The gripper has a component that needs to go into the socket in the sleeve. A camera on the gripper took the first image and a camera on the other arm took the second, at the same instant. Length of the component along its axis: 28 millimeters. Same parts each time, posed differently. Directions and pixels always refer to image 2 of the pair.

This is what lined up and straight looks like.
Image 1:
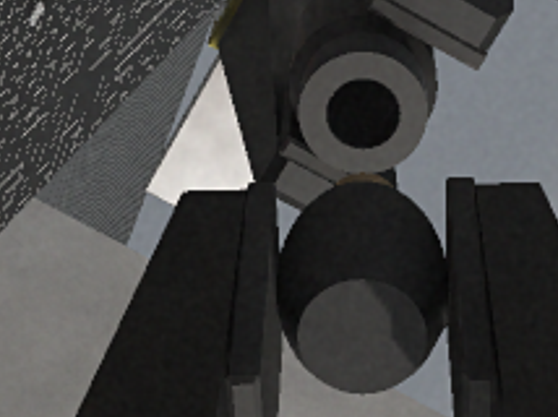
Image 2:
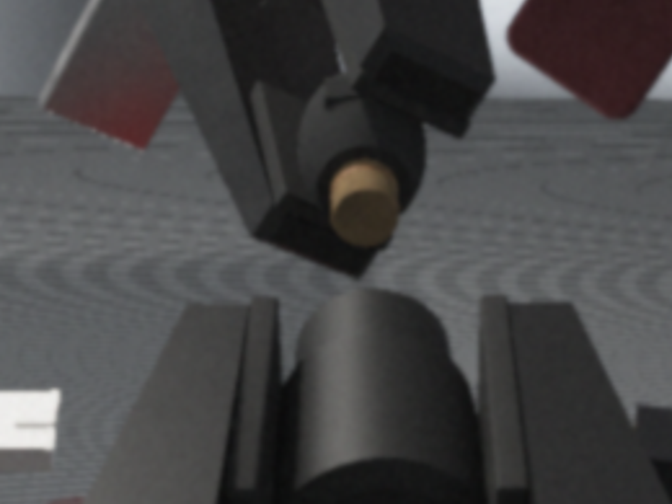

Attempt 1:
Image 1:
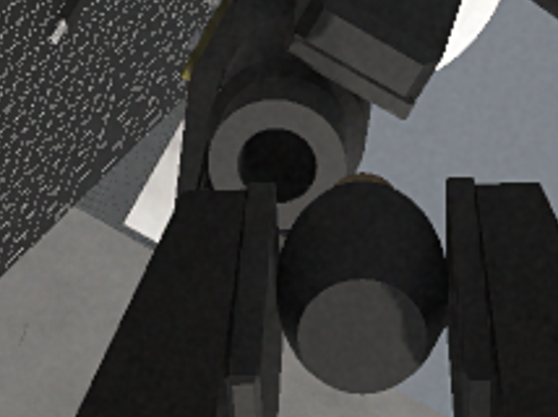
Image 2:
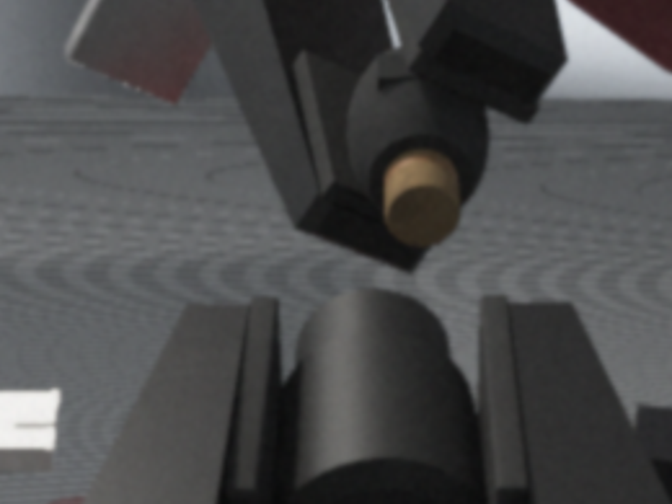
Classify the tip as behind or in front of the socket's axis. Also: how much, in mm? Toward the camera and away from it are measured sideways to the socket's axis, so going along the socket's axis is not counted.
In front, 7.7 mm

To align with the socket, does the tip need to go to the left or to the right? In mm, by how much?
Left, 5.9 mm

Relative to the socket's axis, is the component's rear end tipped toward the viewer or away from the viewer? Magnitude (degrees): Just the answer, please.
Toward, 3°

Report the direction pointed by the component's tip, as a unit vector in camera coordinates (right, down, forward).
[0.01, 0.58, -0.82]

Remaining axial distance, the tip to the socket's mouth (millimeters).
12.0 mm

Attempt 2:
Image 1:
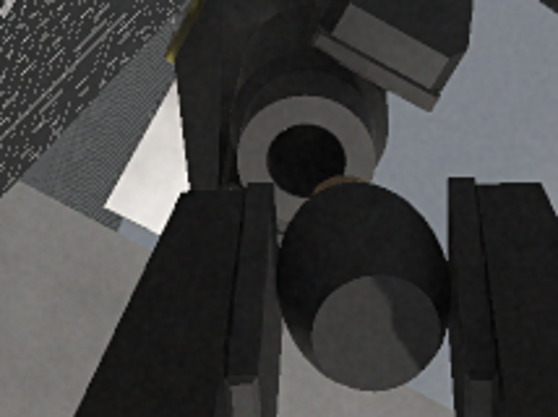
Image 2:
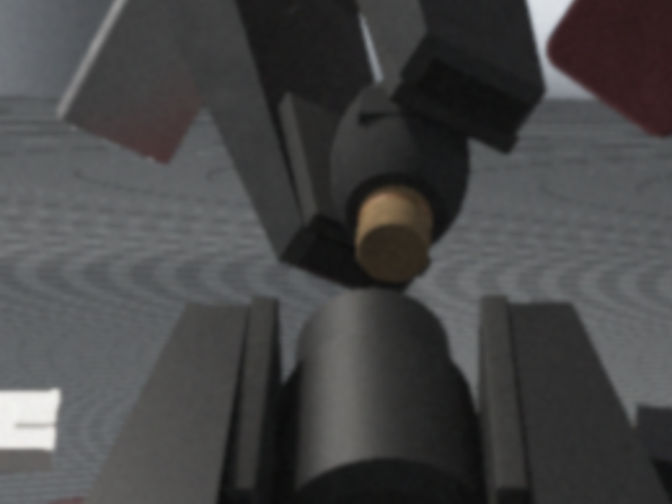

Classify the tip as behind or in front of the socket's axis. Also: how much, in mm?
In front, 3.2 mm

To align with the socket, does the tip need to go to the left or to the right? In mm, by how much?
Left, 2.5 mm

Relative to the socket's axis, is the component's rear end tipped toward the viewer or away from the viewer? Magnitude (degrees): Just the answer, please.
Toward, 4°

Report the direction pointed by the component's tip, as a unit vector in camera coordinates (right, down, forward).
[-0.06, 0.59, -0.80]

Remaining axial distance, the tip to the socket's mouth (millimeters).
13.2 mm

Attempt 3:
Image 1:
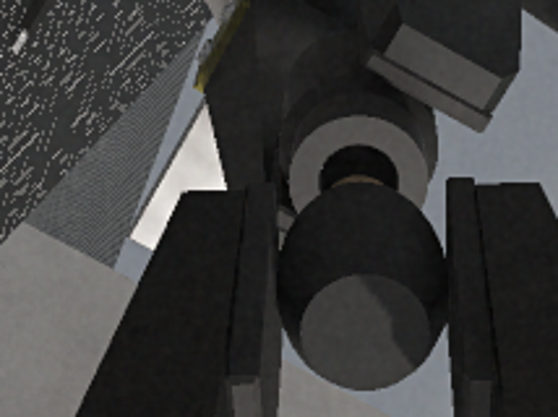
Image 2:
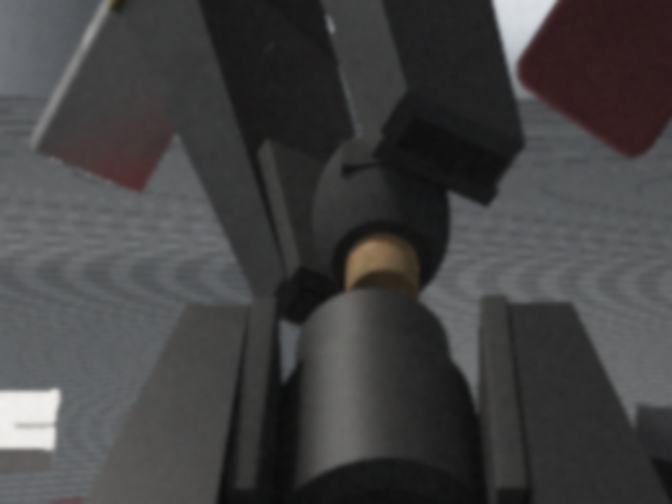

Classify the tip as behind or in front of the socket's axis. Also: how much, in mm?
Behind, 0.9 mm

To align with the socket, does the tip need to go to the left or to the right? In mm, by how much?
Left, 1.3 mm

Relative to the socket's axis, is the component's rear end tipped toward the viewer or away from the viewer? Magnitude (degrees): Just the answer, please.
0°

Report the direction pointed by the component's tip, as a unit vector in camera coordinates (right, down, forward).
[0.00, 0.54, -0.84]

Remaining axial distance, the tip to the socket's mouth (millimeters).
11.2 mm
